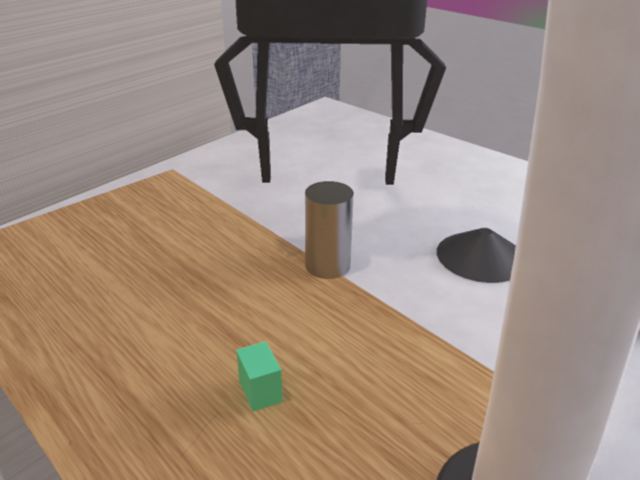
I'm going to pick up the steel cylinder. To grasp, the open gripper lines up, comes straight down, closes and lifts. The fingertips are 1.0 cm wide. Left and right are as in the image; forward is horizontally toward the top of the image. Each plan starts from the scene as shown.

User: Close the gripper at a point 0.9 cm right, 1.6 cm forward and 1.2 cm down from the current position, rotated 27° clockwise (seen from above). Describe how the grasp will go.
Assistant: It slips out as the fingers close.

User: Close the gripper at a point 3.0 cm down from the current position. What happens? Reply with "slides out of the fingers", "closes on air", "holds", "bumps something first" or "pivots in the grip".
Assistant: holds

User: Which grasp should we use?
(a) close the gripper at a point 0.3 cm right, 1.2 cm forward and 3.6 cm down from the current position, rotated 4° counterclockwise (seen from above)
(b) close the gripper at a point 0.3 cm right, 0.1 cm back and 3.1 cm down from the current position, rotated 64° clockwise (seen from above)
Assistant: (b)

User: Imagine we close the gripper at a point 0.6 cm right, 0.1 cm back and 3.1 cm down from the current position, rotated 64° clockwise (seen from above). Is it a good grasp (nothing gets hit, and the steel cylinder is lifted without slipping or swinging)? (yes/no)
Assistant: yes

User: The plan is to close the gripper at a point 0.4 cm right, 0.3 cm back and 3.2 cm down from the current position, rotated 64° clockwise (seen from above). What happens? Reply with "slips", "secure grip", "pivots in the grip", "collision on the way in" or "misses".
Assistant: secure grip

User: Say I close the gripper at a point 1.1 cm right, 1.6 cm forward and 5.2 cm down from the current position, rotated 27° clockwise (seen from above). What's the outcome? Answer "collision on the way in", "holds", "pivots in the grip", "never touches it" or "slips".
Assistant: slips

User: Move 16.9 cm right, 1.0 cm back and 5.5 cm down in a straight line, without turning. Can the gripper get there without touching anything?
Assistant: No

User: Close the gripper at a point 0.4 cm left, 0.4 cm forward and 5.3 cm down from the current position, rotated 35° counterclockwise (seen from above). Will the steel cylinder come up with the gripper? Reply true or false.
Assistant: true

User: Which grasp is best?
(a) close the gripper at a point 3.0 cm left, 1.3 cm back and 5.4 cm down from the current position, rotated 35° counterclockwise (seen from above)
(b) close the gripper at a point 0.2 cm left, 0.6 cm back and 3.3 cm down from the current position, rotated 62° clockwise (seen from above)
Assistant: (b)
